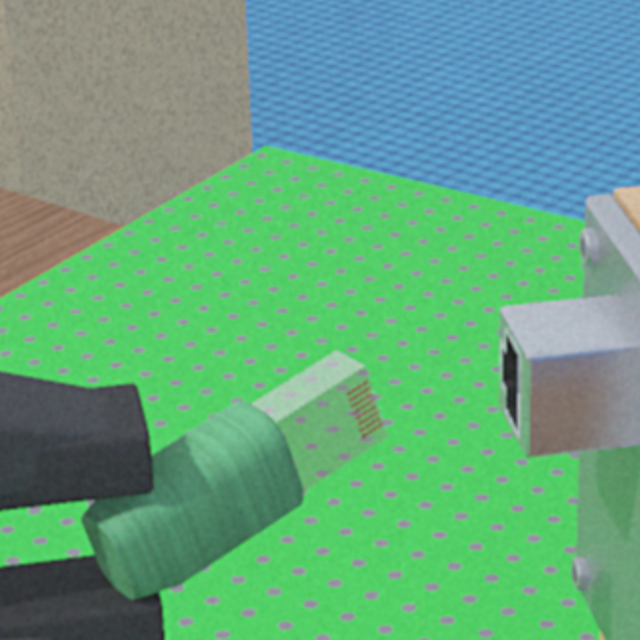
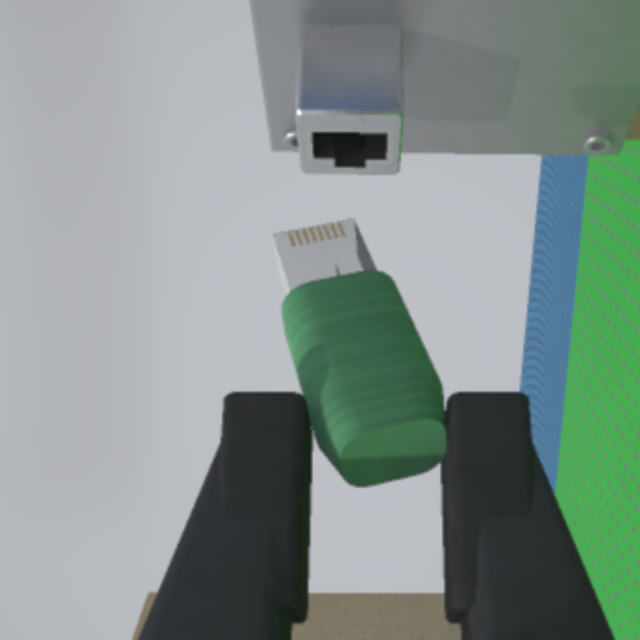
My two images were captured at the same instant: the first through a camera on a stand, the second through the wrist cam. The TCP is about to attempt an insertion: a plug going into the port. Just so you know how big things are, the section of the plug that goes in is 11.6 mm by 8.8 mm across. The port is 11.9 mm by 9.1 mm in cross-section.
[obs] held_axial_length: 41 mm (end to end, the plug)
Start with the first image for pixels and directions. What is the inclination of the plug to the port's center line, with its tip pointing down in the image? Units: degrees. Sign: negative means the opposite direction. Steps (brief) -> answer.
Tip at (363, 392)
30 mm back along its center line: (178, 511)
If it were straight, that would be at (136, 418)
The difference has a component of 96.3 px down in the image
At about 7.8 px/mm, that's 96.3 / 7.8 = 12.3 mm
Its back end leans asin(12.3 / 30) = 24° that way, so its tip points up in the image
So: -24
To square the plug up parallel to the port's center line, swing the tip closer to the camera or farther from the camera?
closer
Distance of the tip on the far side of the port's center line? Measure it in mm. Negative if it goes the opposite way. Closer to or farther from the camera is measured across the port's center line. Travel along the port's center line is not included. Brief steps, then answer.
The first image: tip at (363, 392), port at (512, 382)
The second image: tip at (315, 244), port at (349, 145)
Let g be the gap along the axis, d the offset away from the first image's camera, and s the offset downward in the first image
s ≈ -0.9 mm
In the first image it looks 19.7 mm out along the axis: 0.97 g + 0.23 d = 19.7
In the second image it looks -4.6 mm across the axis (right is positive): 0.5 d + 0.87 s = -4.6
Solving: g = 22.1 mm, d = -7.6 mm
So: -7.6
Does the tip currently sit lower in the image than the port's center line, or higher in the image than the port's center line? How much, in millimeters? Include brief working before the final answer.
Tip at (363, 392), port at (512, 382)
Gap along the axis ≈ 22.0 mm
Pushed straight in, it lands at (524, 374)
Its miss has a component of 6.3 px up in the image
Scale that way ≈ 7.36 px/mm
Offset = 6.3 / 7.36 = 0.9 mm
So: higher, 0.9 mm
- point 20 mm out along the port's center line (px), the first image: (369, 398)
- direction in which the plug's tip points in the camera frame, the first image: [0.76, -0.50, 0.41]
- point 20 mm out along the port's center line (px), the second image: (348, 255)
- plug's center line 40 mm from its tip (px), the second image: (391, 448)
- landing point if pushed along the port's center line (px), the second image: (319, 118)
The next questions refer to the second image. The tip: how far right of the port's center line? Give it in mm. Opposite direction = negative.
-4.8
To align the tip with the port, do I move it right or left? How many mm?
right, 4.8 mm
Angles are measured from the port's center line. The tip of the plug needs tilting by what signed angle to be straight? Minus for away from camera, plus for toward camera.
+25°
